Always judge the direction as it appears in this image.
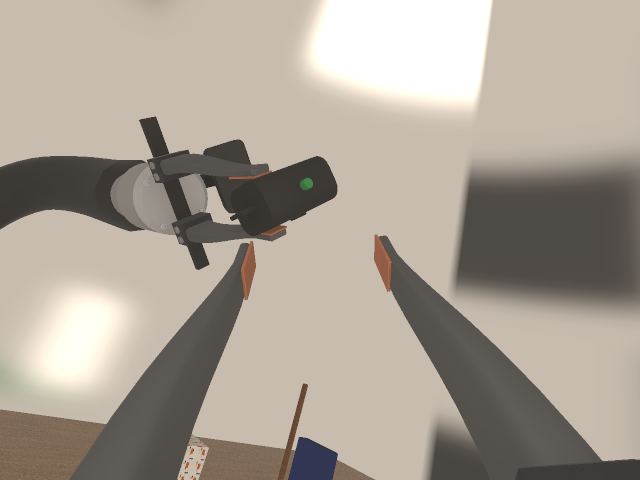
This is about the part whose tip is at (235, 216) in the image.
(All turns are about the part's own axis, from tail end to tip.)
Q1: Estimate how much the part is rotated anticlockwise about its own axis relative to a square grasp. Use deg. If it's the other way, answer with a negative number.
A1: 18
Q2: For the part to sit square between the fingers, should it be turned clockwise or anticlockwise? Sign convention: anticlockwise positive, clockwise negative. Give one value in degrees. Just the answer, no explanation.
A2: -18
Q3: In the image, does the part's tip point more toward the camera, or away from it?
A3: Toward
